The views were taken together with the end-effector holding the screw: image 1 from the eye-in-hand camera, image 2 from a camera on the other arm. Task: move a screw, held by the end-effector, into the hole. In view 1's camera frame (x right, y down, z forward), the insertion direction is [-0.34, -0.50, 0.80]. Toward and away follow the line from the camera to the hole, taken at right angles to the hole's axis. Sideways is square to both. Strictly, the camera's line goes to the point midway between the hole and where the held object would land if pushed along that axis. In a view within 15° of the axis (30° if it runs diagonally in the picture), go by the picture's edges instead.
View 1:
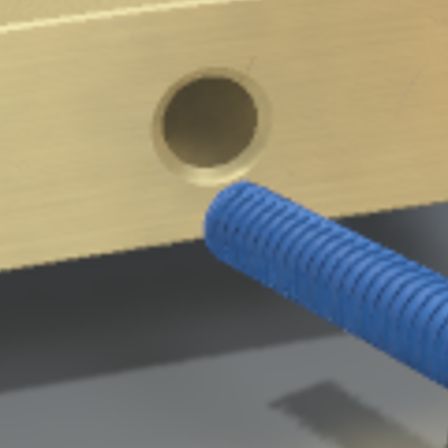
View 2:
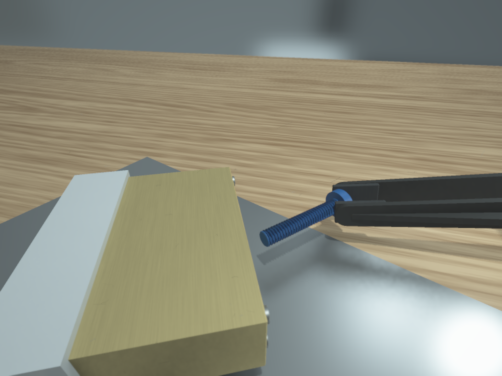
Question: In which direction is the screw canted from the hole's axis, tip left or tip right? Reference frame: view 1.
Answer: left
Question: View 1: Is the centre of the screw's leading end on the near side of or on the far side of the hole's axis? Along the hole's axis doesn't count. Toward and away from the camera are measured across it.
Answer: far side
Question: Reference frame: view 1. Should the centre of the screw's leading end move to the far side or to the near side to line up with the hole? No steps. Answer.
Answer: near side
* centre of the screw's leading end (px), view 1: [236, 220]
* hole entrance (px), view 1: [212, 126]
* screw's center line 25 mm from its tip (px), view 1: [407, 311]
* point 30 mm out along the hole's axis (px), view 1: [288, 249]
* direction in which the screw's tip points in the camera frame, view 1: [-0.66, -0.40, 0.64]
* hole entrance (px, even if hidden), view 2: [241, 232]
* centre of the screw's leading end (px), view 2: [263, 239]
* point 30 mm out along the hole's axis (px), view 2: [306, 223]
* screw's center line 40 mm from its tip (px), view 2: [327, 209]
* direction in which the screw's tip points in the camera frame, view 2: [-0.84, 0.30, -0.44]
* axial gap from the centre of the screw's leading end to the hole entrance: 10 mm
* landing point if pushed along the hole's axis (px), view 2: [241, 242]
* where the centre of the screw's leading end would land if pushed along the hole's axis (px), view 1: [214, 181]
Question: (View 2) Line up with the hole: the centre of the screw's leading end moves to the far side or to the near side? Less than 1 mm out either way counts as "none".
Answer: near side
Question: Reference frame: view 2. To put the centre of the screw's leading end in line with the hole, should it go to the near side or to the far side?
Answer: near side
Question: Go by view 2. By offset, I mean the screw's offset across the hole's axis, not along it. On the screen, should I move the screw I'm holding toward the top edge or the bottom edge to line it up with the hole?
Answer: top
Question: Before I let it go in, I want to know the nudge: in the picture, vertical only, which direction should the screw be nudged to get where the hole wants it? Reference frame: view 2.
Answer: Up
